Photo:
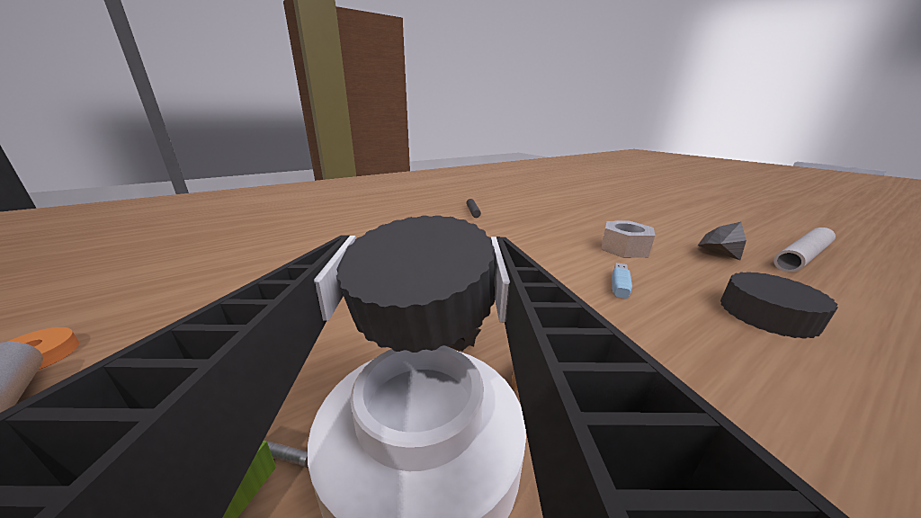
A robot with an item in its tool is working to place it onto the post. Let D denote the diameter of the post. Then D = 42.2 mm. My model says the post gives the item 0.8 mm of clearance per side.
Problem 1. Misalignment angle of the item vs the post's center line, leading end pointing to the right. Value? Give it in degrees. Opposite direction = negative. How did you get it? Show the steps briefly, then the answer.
Leading end at (423, 294)
10 mm back along its center line: (419, 271)
If it were straight, that would be at (422, 268)
The difference has a component of 3.8 px to the left
At about 3.11 px/mm, that's 3.8 / 3.11 = 1.2 mm
Its rear end leans asin(1.2 / 10) = 7° that way, so its leading end points to the right
Answer: +7
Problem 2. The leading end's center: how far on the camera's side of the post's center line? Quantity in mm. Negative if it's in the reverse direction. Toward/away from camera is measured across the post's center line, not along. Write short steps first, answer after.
Leading end at (423, 294), post at (418, 383)
Gap along the axis ≈ 22.9 mm
Pushed straight on, it lands at (425, 347)
Its miss has a component of 35.0 px further from the camera
Scale that way ≈ 2.06 px/mm
Offset = 35.0 / 2.06 = 17.0 mm
Answer: -17.0
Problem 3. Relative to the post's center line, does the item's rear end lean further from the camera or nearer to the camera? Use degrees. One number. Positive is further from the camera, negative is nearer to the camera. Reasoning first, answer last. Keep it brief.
If it were straight, the item would be seen about 59° from end-on
It's seen about 49° from end-on
Its rear end leans 59 - 49 = 10° nearer to the camera, so its leading end points further from the camera
Answer: -10
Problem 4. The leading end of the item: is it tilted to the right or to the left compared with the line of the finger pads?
right
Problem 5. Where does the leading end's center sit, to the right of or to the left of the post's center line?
right
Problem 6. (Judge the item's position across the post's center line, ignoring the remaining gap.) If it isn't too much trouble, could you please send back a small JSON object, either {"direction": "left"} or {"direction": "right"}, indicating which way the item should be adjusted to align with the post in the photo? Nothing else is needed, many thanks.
{"direction": "left"}
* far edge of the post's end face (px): (417, 342)
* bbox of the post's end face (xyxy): [353, 342, 481, 441]
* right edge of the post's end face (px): (480, 378)
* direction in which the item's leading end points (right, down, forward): [0.09, 0.80, 0.59]
